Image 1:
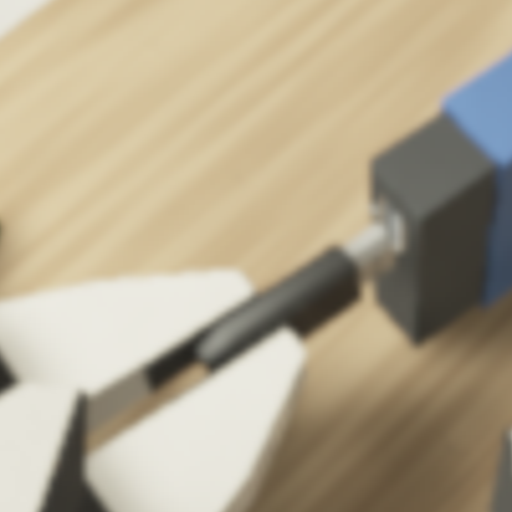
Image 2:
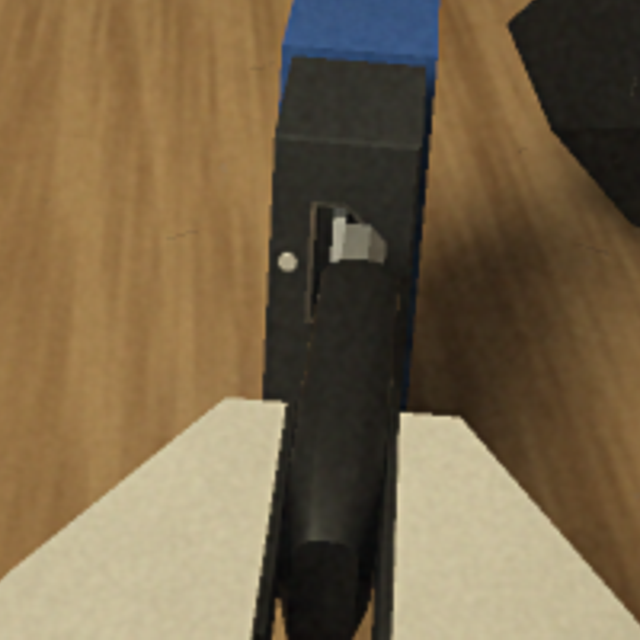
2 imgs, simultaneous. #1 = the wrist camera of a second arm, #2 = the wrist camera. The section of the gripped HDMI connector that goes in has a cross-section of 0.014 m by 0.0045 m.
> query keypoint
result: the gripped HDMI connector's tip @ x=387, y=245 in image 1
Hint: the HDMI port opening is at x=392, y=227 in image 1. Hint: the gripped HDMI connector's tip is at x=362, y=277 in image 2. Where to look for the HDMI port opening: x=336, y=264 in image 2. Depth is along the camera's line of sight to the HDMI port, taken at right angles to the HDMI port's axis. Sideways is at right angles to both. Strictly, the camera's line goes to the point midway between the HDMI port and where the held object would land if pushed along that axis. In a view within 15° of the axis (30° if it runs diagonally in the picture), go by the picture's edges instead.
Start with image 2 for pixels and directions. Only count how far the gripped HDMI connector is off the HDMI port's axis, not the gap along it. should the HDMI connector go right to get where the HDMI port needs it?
no
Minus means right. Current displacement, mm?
-3.0 mm
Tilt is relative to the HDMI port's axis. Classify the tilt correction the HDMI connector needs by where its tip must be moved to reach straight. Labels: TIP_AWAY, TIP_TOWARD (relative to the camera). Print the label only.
TIP_AWAY
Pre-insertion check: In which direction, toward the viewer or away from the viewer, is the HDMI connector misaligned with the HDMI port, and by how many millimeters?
Toward the viewer, 1.2 mm
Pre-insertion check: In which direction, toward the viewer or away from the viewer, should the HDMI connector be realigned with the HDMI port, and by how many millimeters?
Away from the viewer, 1.2 mm
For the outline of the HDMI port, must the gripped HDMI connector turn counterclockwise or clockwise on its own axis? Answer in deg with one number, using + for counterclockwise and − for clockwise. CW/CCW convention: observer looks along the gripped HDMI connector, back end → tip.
1
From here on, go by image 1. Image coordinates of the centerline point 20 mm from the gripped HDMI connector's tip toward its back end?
x=303, y=303
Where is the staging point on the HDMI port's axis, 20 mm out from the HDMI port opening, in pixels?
x=310, y=283
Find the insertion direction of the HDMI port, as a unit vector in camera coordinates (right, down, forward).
[0.79, -0.48, 0.38]
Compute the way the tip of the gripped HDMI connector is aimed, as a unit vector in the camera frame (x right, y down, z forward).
[0.80, -0.49, 0.35]
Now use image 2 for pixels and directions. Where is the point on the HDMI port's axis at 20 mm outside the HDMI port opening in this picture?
x=321, y=383
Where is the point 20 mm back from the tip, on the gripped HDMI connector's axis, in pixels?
x=346, y=407
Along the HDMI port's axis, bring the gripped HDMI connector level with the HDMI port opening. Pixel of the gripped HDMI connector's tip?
x=364, y=258
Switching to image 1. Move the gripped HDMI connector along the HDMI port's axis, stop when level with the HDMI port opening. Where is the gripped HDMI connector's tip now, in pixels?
x=401, y=235
